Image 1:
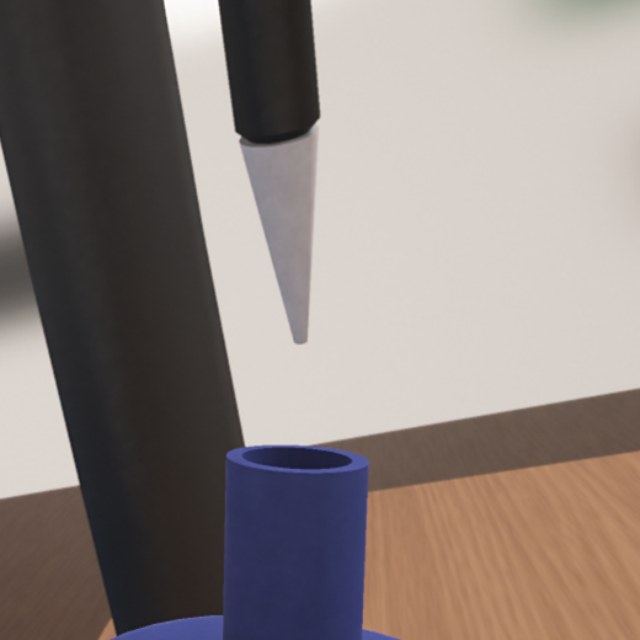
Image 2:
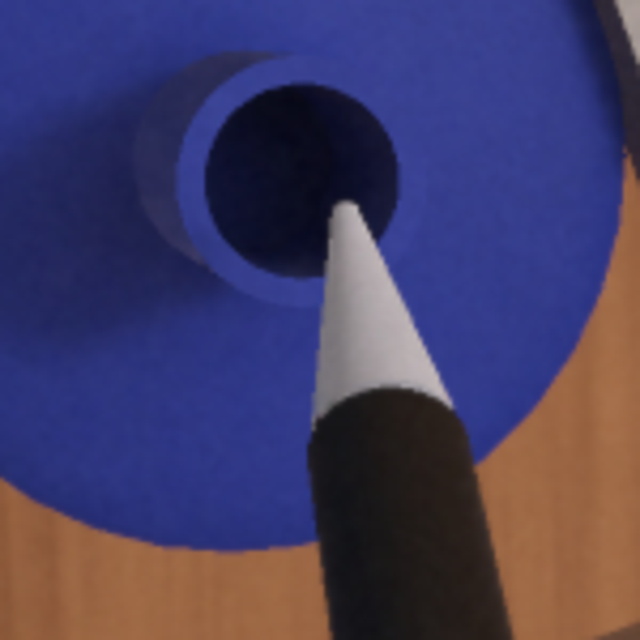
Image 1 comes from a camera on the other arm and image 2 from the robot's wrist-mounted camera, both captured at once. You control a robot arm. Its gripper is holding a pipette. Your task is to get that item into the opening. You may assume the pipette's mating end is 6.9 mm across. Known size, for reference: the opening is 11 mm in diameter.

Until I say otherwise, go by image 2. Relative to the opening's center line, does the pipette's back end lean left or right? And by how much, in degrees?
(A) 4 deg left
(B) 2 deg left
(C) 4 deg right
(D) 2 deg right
A
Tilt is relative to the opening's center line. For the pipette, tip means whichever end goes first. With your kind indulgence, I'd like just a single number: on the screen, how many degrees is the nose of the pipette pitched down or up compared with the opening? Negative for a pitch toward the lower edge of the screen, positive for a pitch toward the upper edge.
+26°
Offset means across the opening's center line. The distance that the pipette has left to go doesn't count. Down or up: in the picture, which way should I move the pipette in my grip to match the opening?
up
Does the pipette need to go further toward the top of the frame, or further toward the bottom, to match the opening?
Further toward the top
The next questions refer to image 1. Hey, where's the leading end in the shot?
(300, 341)
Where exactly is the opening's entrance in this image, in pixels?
(296, 457)
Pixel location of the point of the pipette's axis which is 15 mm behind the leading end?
(285, 198)
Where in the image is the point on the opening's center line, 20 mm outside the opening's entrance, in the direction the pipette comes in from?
(301, 261)
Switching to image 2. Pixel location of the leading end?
(345, 213)
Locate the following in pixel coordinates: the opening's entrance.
(302, 181)
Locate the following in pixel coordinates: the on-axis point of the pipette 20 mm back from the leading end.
(384, 431)
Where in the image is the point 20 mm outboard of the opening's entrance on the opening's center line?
(370, 204)
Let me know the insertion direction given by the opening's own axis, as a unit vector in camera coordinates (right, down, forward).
[-0.01, -0.01, 1.00]
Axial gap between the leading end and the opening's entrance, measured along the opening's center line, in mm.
12.1 mm
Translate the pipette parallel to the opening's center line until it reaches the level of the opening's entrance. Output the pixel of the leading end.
(305, 198)
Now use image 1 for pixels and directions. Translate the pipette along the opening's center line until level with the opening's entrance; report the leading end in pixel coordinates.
(297, 459)
